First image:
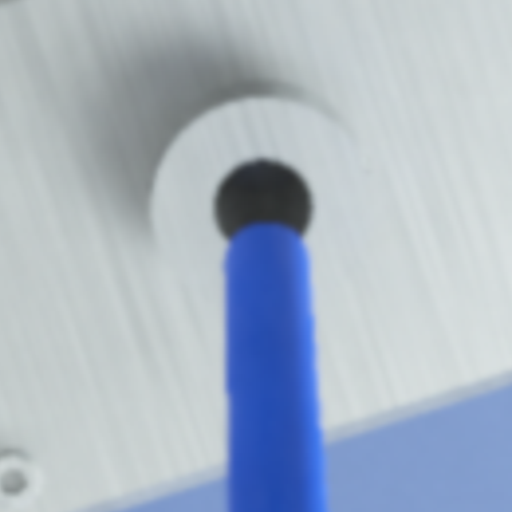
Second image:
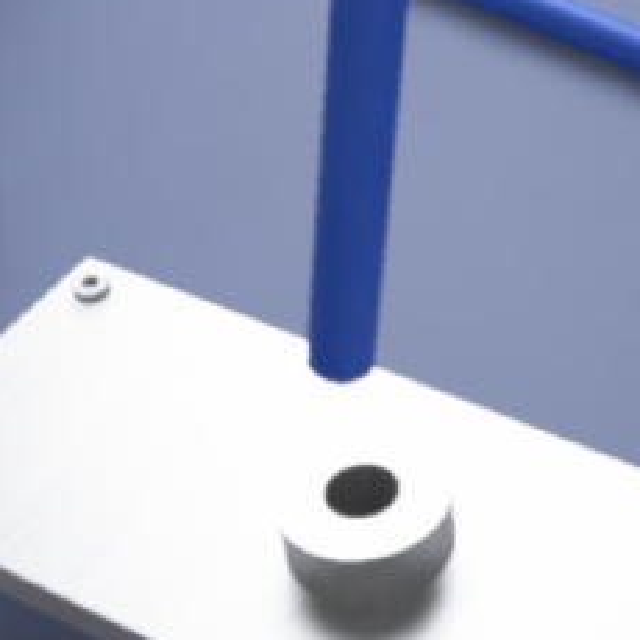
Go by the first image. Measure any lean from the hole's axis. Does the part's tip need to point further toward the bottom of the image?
Yes
